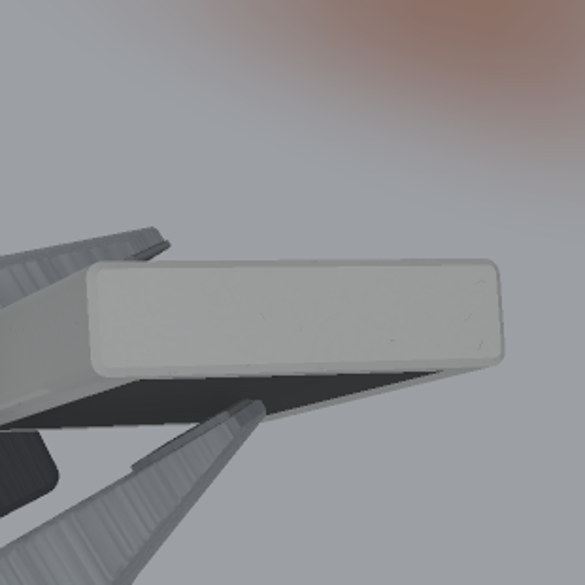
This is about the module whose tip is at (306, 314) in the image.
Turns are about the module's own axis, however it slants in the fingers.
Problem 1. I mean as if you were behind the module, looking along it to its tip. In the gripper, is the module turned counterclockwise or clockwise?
counterclockwise

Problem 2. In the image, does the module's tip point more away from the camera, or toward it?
toward

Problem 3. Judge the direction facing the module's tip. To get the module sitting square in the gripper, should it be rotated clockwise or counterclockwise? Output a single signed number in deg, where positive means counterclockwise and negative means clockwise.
27.7

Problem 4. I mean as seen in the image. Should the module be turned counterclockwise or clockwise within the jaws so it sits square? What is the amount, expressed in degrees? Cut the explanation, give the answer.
27.7° counterclockwise
